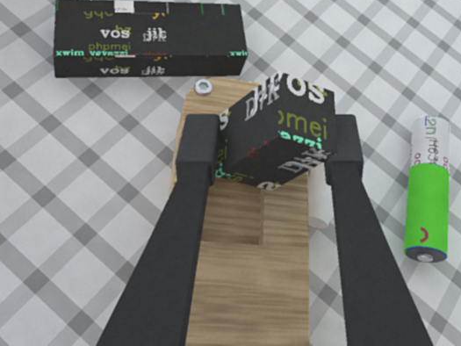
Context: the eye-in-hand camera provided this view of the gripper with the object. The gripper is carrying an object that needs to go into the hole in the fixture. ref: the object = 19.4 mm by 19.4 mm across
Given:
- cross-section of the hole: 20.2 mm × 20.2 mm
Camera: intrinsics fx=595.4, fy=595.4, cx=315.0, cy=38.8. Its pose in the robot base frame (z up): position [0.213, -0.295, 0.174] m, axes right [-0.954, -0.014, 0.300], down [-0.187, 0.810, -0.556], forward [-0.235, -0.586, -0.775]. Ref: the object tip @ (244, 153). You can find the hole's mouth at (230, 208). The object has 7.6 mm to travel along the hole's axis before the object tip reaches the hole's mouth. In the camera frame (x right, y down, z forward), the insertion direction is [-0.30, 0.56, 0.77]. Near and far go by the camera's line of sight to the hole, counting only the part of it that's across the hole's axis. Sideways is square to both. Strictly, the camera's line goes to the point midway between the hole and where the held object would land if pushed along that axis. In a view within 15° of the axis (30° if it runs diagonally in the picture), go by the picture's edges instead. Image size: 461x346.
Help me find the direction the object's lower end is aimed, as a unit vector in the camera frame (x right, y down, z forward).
[-0.62, 0.47, 0.63]
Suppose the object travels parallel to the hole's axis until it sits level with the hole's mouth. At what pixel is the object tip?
(239, 163)
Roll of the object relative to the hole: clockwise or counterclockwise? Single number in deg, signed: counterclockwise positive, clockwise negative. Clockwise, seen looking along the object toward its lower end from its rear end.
1
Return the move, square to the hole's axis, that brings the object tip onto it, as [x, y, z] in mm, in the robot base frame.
[1.5, 14.4, 0.0]
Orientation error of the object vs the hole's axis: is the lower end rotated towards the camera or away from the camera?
Towards
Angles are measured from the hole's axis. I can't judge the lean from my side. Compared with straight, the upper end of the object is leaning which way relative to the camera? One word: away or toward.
away
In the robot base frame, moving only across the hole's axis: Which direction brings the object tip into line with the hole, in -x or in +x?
+x
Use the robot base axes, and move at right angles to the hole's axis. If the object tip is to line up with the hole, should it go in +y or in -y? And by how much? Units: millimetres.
+y, 14 mm
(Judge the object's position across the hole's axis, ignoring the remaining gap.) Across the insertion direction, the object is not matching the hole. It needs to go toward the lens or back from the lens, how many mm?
Toward the lens, 14 mm.
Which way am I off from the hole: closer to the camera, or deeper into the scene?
Deeper into the scene.
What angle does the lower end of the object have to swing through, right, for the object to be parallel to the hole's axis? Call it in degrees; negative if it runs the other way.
19
